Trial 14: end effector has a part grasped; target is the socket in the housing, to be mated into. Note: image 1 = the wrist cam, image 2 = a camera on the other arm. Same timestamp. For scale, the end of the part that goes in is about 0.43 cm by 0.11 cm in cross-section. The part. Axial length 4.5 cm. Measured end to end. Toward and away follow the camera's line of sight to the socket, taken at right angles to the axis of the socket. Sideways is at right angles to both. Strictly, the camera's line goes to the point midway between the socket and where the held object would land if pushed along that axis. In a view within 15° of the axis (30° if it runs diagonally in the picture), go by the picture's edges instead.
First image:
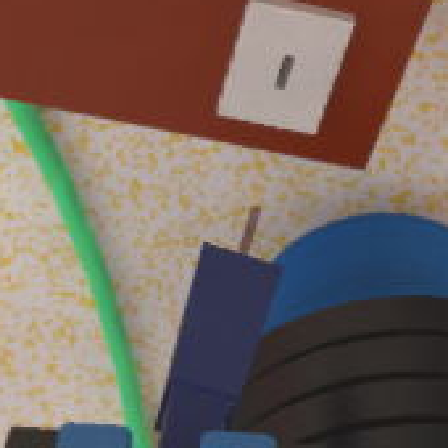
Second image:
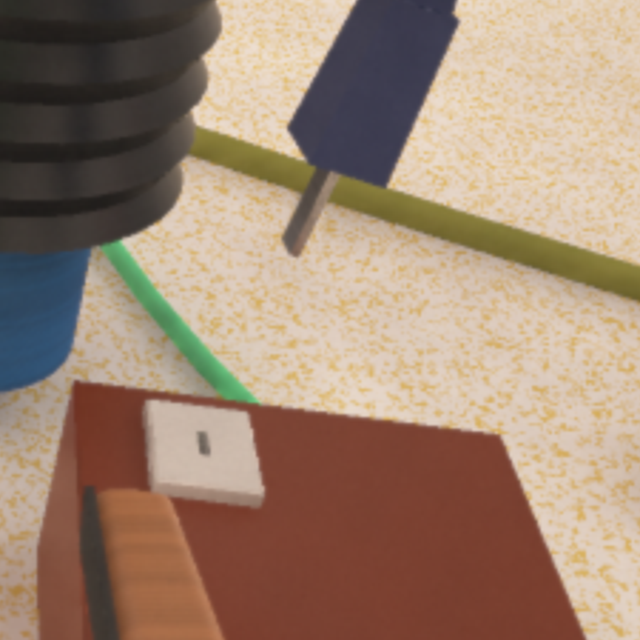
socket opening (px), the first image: [284, 72]
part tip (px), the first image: [252, 219]
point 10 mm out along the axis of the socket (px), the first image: [287, 123]
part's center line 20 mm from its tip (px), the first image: [213, 354]
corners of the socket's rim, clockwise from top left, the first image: [284, 54], [295, 57], [284, 89], [273, 87]
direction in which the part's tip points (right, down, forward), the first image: [0.23, -0.79, 0.56]
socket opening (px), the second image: [203, 443]
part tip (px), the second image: [289, 248]
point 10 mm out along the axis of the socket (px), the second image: [224, 373]
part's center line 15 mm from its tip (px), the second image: [353, 119]
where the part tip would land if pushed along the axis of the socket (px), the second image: [232, 433]
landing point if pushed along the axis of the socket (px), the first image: [248, 85]
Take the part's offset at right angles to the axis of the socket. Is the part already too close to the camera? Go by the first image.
No
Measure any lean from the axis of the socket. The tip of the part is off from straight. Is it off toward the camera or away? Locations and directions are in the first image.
toward
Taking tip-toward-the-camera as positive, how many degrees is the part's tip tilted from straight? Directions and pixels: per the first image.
3 degrees
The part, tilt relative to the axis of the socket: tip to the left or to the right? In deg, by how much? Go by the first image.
13 degrees right
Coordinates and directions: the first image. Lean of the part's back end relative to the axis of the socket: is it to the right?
no
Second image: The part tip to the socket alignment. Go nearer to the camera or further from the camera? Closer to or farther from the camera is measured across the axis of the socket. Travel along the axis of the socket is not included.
nearer
